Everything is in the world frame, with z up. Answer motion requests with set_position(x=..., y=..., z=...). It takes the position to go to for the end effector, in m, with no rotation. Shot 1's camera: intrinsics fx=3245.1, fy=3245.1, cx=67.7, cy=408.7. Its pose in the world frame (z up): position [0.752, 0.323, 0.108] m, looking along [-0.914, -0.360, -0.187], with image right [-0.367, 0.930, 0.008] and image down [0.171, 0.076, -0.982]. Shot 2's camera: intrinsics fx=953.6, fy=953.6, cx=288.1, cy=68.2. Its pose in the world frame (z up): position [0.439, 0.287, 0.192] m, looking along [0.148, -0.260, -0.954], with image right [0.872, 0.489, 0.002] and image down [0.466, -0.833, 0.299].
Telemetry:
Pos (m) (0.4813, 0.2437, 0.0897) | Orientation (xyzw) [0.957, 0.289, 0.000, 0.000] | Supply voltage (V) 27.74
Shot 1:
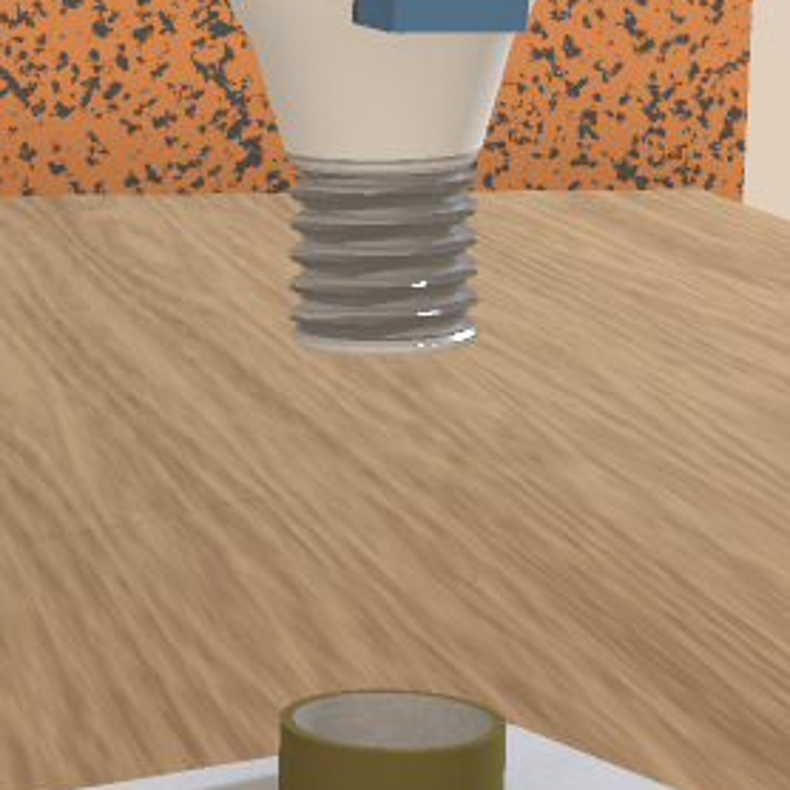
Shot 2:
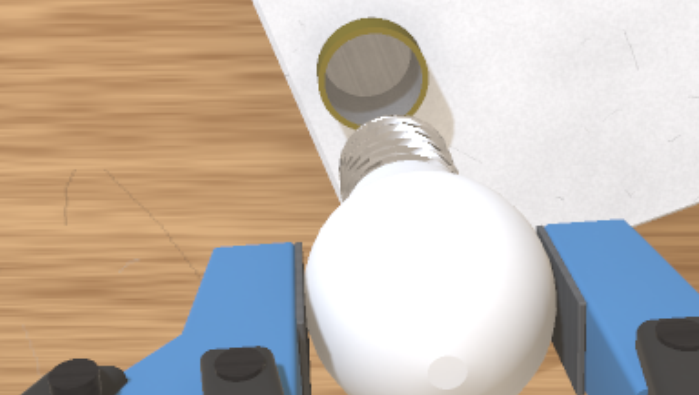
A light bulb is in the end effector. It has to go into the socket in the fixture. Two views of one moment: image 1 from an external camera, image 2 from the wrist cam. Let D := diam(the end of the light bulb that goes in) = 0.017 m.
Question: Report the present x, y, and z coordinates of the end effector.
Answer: (0.4813, 0.2437, 0.0897)
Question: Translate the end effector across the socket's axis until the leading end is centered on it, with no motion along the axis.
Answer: set_position(x=0.4804, y=0.2452, z=0.0897)
